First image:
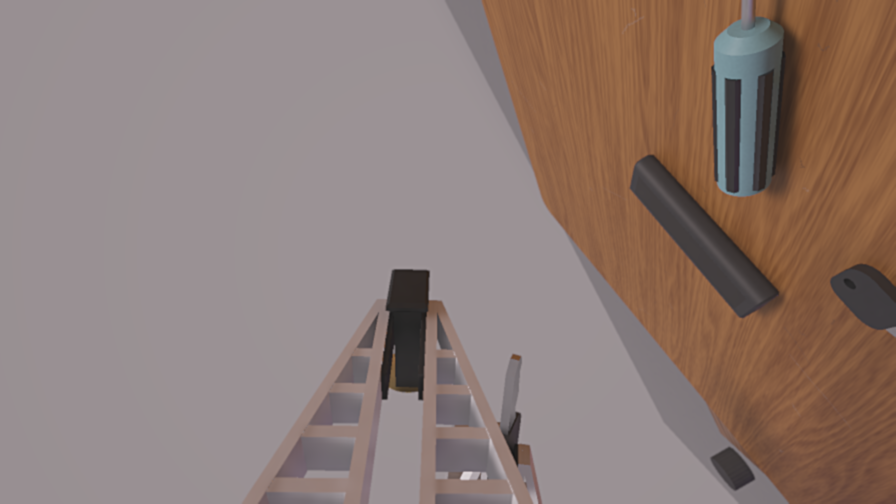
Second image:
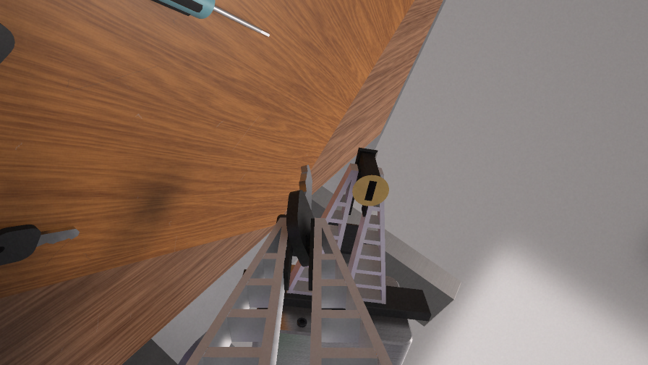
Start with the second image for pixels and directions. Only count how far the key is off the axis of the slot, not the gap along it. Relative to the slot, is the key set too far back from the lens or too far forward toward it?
Too far forward toward the lens, 13 mm.
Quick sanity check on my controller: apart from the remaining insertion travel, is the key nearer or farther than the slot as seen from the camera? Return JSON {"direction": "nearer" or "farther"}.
{"direction": "nearer"}
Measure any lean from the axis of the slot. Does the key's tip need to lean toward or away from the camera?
It needs to lean away from the camera.
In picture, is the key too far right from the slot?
No
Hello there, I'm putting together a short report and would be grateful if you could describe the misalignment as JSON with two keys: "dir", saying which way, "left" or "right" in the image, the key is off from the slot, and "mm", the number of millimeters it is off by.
{"dir": "left", "mm": 24}
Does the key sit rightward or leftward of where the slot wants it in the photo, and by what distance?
Leftward, 24 mm
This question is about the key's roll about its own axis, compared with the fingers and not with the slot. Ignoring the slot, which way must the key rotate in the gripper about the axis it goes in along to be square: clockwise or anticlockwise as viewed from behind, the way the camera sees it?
clockwise
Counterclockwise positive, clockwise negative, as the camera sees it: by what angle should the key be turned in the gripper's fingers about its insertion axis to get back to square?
-15.5°
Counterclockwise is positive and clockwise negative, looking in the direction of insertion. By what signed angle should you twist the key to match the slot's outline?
-24.0°
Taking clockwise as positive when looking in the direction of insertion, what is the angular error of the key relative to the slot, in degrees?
-24.0°
